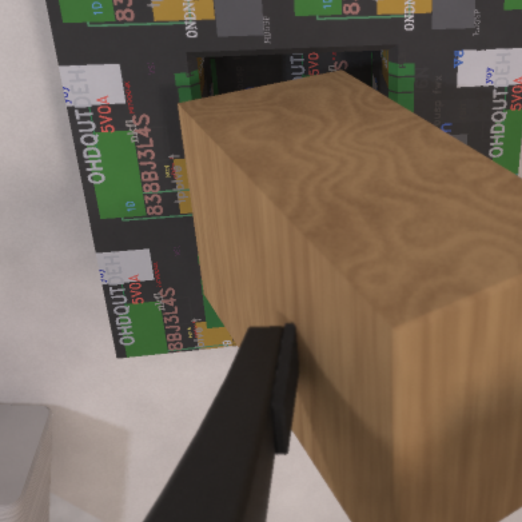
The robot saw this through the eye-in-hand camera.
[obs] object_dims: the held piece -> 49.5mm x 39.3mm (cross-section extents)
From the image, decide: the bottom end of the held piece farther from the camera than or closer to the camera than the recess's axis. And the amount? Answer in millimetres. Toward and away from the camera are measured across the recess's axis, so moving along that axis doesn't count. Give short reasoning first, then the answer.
Leading end at (271, 180), recess at (300, 160)
Gap along the axis ≈ 9.3 mm
Pushed straight in, it lands at (270, 163)
Its miss has a component of 0.7 px farther from the camera
Scale that way ≈ 3.53 px/mm
Offset = 0.7 / 3.53 = 0.2 mm
=> farther, 0.2 mm
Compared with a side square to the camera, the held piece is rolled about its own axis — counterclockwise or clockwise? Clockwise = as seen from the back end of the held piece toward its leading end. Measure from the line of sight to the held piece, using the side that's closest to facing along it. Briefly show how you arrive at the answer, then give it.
Across its leading end, its midline runs from (193, 202) to (340, 161)
Square to the camera, that would run from (212, 237) to (327, 126)
So it's rolled about 34° clockwise
=> clockwise
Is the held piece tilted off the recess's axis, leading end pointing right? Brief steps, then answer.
Leading end at (271, 180)
50 mm back along its center line: (378, 287)
If it were straight, that would be at (273, 313)
The difference has a component of 107.7 px right
At about 5.48 px/mm, that's 107.7 / 5.48 = 19.7 mm
Its back end leans asin(19.7 / 50) = 23° that way, so its leading end points left
=> no
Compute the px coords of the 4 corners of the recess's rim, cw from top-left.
(196, 60), (390, 52), (388, 245), (218, 259)
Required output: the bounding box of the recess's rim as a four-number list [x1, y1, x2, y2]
[196, 52, 390, 259]
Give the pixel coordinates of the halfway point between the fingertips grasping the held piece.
(441, 342)
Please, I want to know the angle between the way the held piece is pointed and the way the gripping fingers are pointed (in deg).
31 degrees
